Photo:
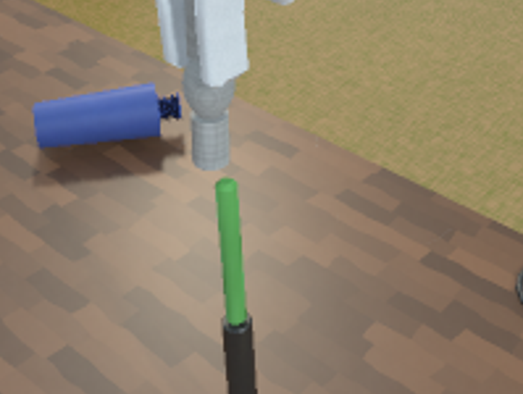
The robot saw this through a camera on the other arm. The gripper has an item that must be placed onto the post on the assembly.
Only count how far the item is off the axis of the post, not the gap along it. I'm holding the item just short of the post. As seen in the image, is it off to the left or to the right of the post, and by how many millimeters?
To the left, 4 mm
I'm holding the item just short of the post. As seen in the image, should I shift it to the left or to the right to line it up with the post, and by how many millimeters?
To the right, 4 mm
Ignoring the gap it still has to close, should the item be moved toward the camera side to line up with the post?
Yes
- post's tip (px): (225, 180)
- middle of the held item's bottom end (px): (211, 161)
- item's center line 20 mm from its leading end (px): (209, 98)
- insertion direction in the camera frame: [0.01, 0.88, 0.48]
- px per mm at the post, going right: 3.6
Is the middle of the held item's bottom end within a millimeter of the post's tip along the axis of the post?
no
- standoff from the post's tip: 3 mm
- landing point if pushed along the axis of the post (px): (212, 170)
